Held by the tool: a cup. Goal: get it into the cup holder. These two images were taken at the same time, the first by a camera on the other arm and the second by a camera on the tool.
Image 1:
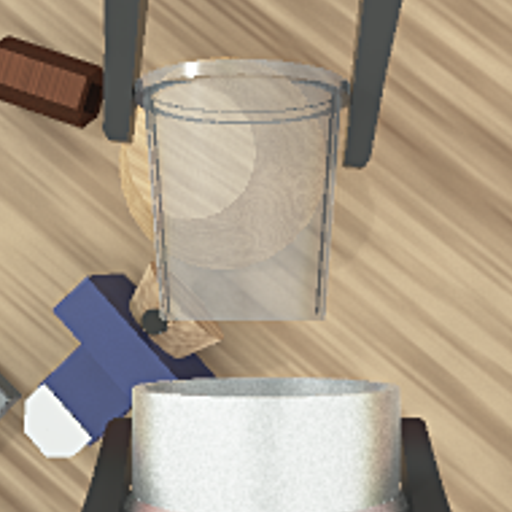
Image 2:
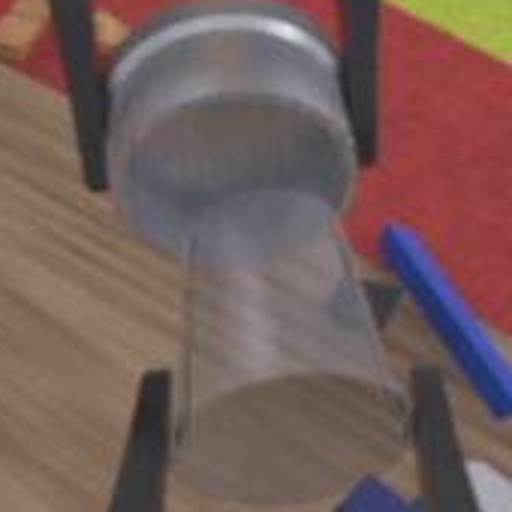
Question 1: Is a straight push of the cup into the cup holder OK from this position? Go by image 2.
Yes. It's lined up and straight, so guide it straight in.
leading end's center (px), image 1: (243, 320)
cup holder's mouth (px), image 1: (265, 386)
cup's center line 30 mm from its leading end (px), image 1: (242, 129)
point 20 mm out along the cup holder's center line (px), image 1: (265, 254)
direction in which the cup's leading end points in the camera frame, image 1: [0.00, 1.00, -0.02]
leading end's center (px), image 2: (263, 245)
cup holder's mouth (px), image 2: (235, 188)
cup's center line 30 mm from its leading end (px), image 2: (287, 406)
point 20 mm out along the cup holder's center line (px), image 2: (247, 283)
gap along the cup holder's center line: 10.0 mm
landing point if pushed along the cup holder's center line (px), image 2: (257, 200)
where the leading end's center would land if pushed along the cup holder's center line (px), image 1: (243, 384)
